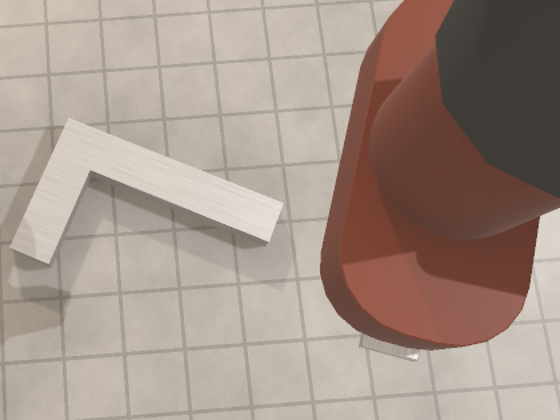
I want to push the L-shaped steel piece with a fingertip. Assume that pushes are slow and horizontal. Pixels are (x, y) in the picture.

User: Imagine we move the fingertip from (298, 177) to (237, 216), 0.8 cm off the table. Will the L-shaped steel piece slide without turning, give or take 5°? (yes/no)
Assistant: no
